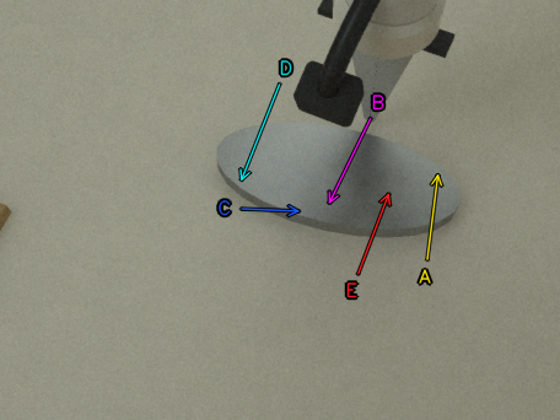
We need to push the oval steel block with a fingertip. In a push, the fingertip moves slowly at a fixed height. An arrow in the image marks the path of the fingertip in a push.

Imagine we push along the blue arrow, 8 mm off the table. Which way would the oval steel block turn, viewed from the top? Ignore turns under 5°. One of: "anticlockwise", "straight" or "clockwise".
straight
